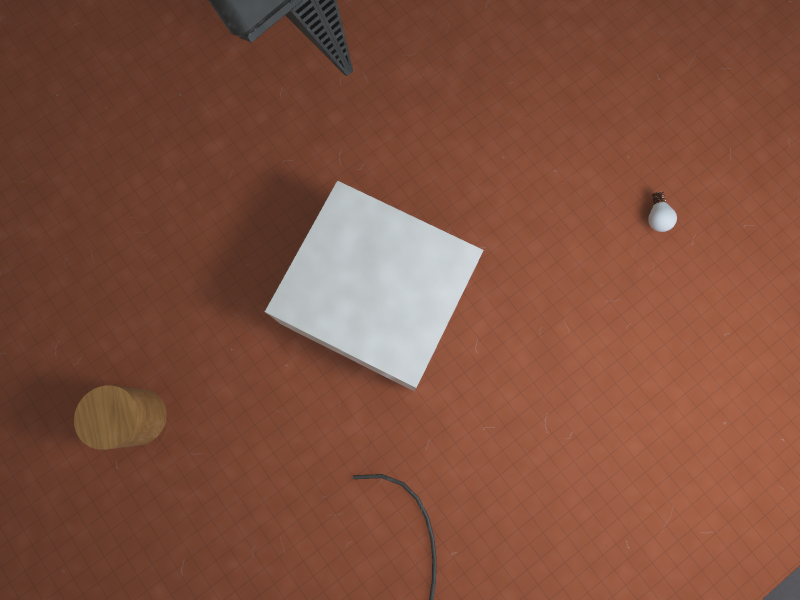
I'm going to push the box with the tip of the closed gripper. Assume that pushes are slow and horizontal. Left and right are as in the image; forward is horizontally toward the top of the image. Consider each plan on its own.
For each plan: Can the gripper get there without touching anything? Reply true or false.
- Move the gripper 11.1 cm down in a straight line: false
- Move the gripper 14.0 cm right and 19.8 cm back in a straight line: true
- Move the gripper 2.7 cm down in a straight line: true
